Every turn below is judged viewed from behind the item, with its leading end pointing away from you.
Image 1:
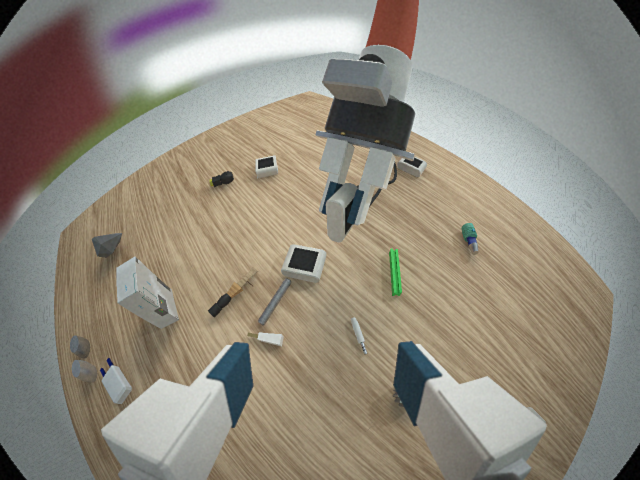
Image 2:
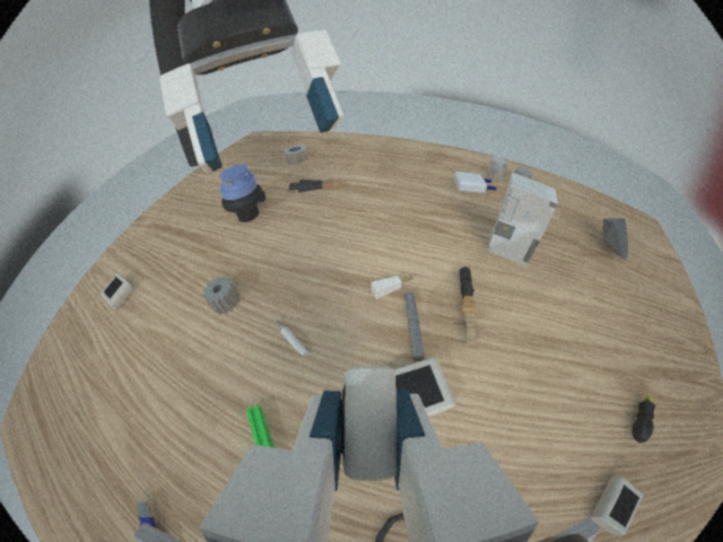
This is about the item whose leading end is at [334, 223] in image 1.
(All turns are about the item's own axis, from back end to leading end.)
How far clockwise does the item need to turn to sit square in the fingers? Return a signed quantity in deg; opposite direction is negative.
-6.2
